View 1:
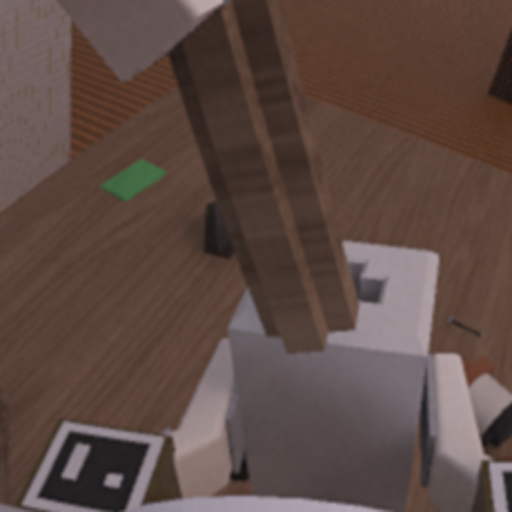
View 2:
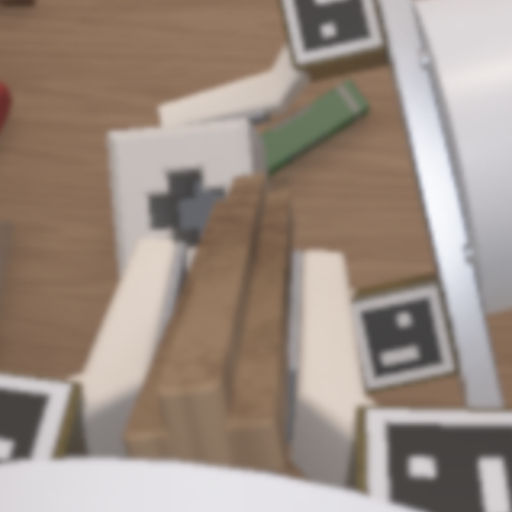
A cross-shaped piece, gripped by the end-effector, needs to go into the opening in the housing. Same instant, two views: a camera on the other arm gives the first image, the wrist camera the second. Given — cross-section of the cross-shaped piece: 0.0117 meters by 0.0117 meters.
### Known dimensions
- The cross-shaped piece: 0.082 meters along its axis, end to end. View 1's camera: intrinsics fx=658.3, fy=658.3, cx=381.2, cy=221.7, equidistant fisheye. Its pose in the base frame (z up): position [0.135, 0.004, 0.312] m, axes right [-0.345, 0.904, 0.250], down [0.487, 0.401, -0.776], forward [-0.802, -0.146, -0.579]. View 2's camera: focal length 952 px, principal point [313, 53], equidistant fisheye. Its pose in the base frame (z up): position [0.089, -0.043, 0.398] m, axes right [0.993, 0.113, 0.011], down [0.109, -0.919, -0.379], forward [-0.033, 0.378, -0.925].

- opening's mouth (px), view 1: [337, 283]
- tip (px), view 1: [314, 324]
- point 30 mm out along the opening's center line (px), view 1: [341, 82]
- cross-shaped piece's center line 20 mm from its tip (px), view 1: [270, 187]
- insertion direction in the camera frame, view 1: [-0.05, 0.84, 0.53]
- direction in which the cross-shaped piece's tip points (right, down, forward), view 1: [0.19, 0.85, 0.50]
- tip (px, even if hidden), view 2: [255, 209]
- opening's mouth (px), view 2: [186, 209]
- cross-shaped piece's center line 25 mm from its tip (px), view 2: [245, 252]
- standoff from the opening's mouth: 1 mm
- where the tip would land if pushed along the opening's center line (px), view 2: [255, 209]
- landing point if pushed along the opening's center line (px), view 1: [314, 332]

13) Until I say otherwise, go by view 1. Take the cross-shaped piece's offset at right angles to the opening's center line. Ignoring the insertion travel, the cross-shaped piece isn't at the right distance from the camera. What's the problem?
It's too close to the camera.

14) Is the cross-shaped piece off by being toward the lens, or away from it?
Toward the lens, 11 mm.

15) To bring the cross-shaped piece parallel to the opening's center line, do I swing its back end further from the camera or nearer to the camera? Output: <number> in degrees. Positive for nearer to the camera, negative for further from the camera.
3

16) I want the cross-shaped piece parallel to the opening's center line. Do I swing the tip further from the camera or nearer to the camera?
further

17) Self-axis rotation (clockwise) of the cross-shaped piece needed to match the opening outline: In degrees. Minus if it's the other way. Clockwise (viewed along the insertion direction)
3

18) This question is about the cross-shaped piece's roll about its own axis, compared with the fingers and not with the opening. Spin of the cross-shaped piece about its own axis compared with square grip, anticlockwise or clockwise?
anticlockwise

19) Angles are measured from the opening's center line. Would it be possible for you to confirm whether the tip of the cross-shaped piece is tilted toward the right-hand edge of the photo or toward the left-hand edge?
It is tilted toward the right-hand edge.

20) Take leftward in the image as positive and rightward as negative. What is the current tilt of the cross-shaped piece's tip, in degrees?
-14°
